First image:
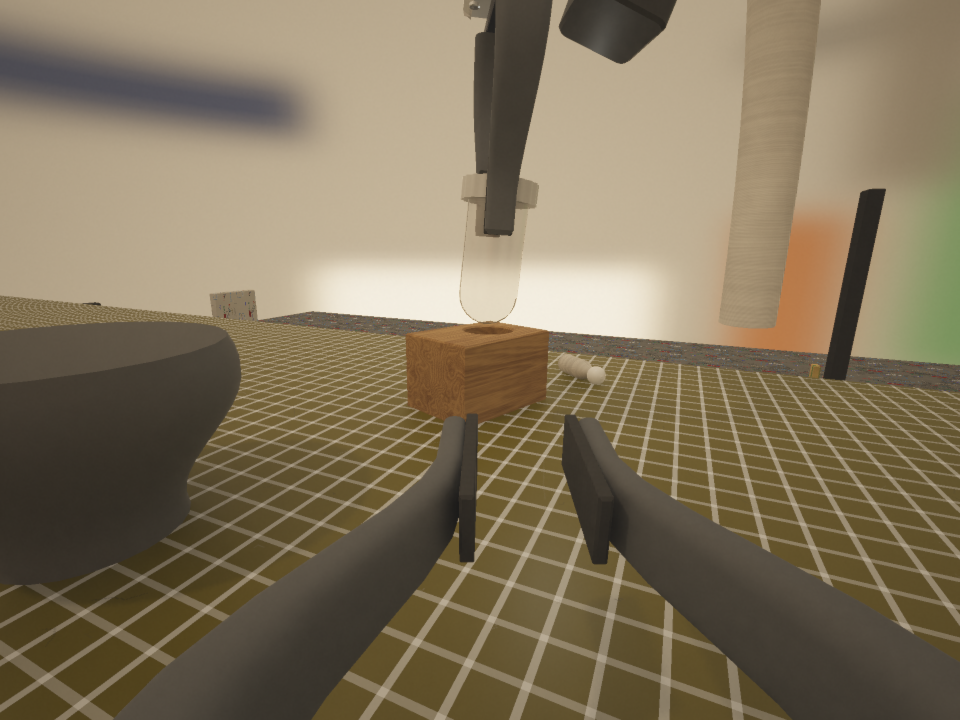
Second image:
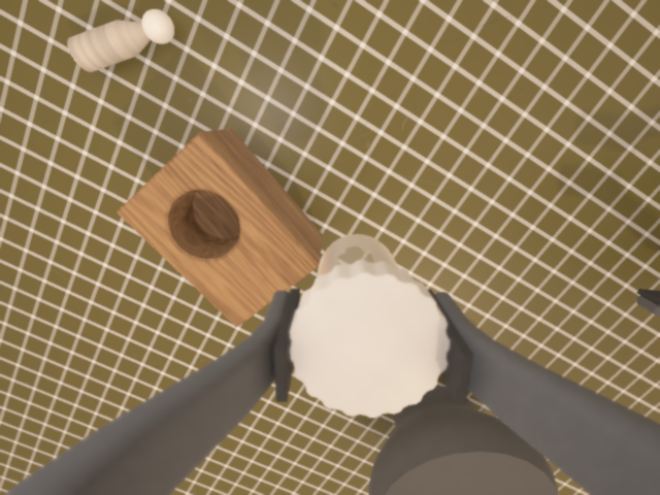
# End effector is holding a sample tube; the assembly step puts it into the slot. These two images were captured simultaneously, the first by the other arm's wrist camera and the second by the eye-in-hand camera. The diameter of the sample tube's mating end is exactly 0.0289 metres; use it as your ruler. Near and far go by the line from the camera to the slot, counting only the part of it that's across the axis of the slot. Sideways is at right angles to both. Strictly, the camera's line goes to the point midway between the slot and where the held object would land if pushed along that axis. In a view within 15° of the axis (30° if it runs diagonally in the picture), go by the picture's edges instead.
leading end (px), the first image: (484,323)
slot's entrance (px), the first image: (488,329)
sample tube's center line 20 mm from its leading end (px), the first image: (489,283)
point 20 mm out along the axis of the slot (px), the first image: (488,299)
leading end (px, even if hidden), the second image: (355,261)
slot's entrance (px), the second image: (203,226)
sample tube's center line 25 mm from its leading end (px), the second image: (358,283)
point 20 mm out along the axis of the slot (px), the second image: (185,241)
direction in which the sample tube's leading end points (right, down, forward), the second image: [0.03, -0.25, 0.97]
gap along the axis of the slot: 15 mm
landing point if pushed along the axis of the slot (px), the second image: (353,248)
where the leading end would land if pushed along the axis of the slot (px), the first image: (484,353)
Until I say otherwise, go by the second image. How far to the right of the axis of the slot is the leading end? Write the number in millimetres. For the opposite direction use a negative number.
65
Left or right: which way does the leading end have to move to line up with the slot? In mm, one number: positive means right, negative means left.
-65
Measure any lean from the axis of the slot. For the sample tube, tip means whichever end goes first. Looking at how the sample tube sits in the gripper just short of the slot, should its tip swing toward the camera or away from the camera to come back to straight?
Its tip should swing 5° toward the camera.
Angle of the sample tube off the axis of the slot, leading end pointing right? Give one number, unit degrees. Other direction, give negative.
3
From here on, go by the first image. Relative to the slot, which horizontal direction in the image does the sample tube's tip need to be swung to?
Right
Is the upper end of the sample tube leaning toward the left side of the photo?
No
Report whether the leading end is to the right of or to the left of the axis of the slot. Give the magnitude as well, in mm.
2 mm left
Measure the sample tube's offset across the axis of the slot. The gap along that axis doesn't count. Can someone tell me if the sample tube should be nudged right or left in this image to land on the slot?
It should be nudged right.
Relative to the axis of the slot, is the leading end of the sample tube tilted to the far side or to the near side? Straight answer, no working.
near side
